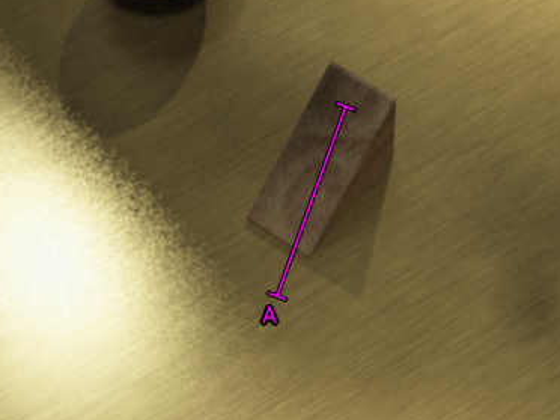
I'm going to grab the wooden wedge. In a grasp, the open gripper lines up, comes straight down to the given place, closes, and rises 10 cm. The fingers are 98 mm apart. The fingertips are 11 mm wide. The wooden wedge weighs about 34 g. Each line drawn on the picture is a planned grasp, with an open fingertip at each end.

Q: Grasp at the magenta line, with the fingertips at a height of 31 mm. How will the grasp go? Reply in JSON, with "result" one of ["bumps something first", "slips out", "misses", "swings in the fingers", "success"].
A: {"result": "bumps something first"}
